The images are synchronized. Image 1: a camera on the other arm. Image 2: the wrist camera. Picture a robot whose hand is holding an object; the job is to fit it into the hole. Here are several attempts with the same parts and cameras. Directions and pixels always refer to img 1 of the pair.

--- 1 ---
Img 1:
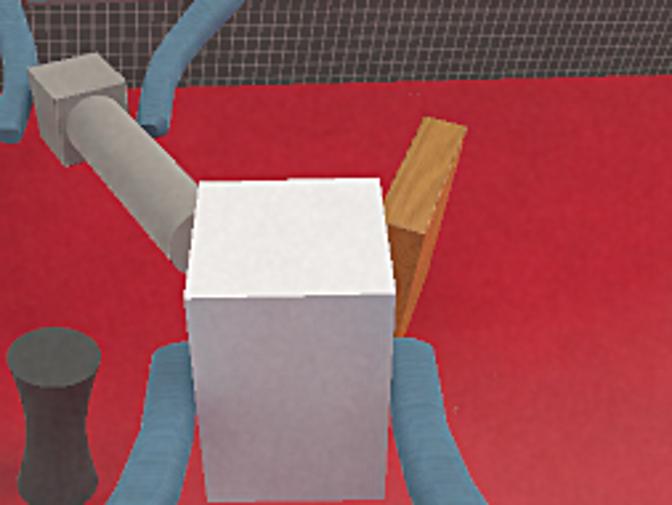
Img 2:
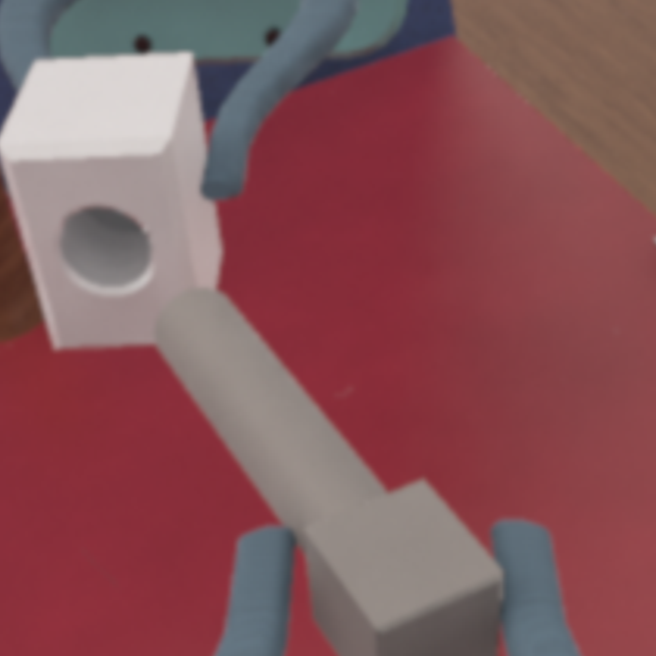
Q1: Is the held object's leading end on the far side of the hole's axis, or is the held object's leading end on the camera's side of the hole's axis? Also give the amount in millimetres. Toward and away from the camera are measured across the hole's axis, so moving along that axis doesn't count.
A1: 5 mm to the far side
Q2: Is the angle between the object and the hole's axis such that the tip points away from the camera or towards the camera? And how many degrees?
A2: 3° towards
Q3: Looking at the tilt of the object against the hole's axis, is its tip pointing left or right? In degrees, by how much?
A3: 28° right
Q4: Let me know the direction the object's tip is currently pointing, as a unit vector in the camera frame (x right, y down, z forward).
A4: [0.46, 0.55, -0.69]
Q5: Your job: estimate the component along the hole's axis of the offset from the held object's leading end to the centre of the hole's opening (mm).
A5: 16

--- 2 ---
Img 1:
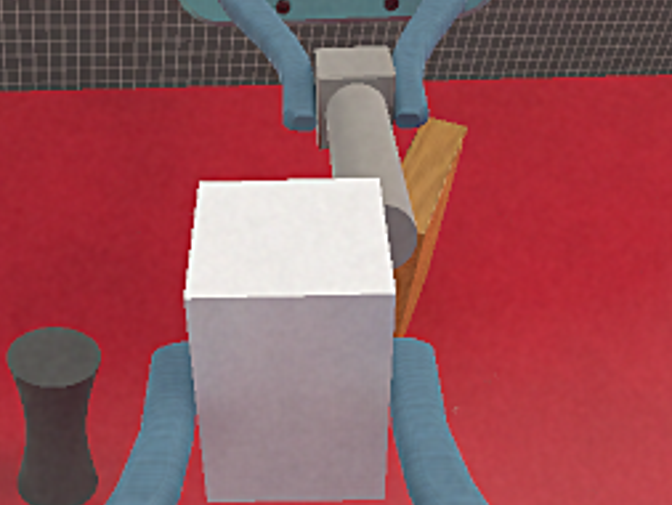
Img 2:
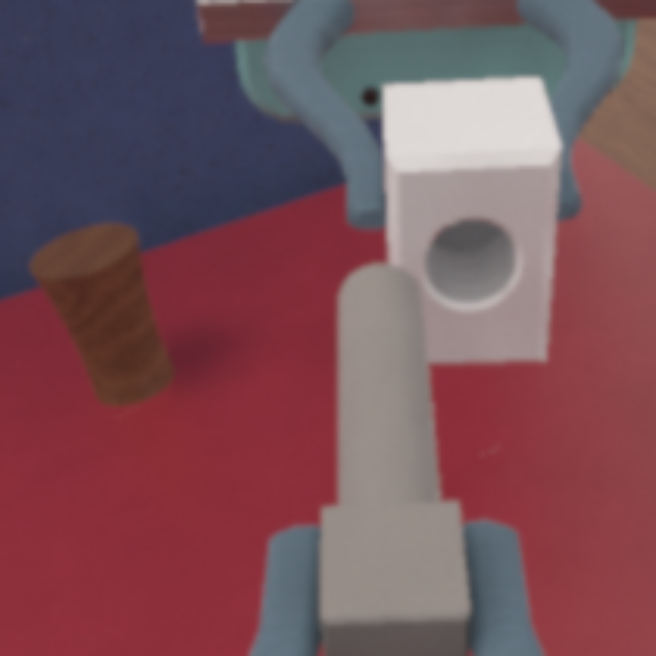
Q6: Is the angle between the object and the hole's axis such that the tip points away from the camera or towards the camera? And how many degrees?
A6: 4° towards
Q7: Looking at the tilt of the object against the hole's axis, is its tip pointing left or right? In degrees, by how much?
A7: 1° right
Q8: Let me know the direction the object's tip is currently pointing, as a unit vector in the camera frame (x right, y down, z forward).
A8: [-0.01, 0.60, -0.80]
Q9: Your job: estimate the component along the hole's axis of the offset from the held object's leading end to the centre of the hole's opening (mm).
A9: 10
